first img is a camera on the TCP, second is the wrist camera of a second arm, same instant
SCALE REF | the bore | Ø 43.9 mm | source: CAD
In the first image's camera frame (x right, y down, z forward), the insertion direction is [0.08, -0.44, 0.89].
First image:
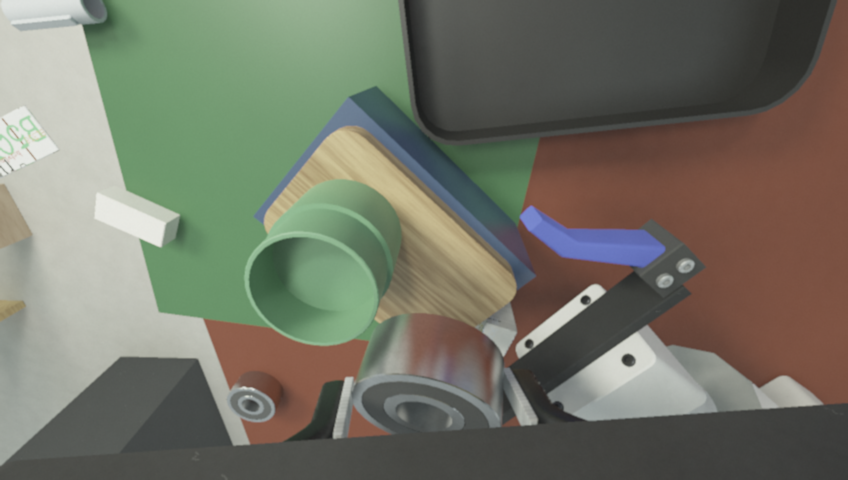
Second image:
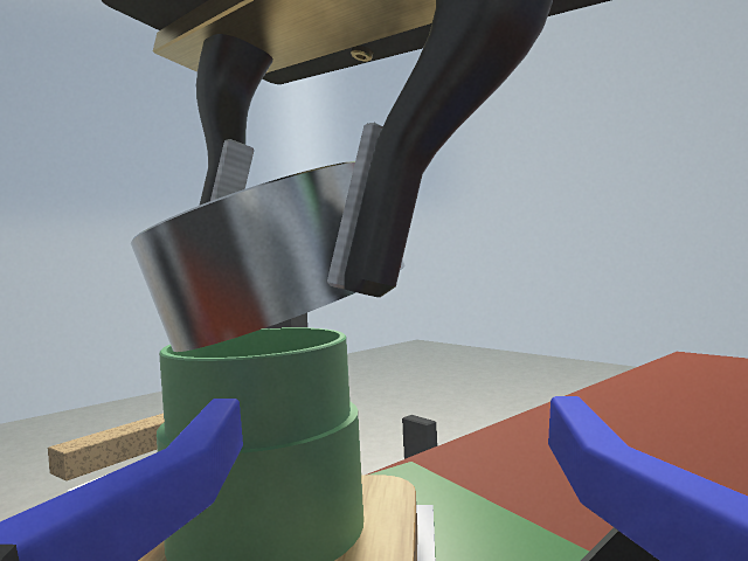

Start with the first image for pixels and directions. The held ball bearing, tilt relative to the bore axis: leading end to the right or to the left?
Right

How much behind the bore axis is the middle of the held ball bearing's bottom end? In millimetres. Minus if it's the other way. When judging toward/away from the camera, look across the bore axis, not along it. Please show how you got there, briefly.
The first image: leading end at (435, 356), bore at (311, 293)
The second image: leading end at (292, 304), bore at (255, 340)
Let g be the gap along the axis, d the offset away from the first image's camera, and s the offset to the right in the first image
s ≈ 45.4 mm
In the first image it looks -0.6 mm out along the axis: 0.64 g + 0.74 d - 0.2 s = -0.6
In the second image it looks 6.0 mm out along the axis: 0.99 g - 0.02 d - 0.14 s = 6.0
Solving: g = 12.5 mm, d = 0.7 mm
Final answer: 0.7

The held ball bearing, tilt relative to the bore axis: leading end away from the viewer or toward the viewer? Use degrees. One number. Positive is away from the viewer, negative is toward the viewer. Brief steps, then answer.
Leading end at (435, 356)
10 mm back along its center line: (429, 385)
If it were straight, that would be at (434, 380)
The difference has a component of 6.9 px away from the viewer
At about 2.46 px/mm, that's 6.9 / 2.46 = 2.8 mm
Its tail end leans asin(2.8 / 10) = 16° that way, so its leading end points toward the viewer
Final answer: -16
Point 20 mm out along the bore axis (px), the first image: (288, 332)
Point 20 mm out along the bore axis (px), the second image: (251, 264)
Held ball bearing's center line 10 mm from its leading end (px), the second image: (273, 252)
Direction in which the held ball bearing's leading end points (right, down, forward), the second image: [0.33, 0.94, 0.09]
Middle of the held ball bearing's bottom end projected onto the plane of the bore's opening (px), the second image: (296, 373)
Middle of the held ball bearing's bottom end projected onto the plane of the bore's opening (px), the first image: (436, 329)

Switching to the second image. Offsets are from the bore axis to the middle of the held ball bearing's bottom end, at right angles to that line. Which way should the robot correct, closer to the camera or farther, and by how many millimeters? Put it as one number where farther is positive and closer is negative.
+44.7 mm

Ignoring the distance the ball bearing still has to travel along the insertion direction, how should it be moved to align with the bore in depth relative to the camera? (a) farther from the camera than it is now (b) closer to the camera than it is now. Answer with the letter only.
a
